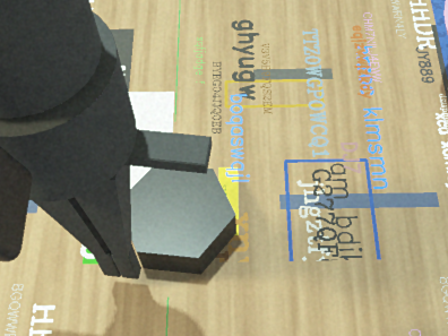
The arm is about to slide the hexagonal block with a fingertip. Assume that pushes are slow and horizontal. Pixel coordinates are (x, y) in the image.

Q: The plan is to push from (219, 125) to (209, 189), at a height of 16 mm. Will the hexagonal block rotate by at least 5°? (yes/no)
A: yes
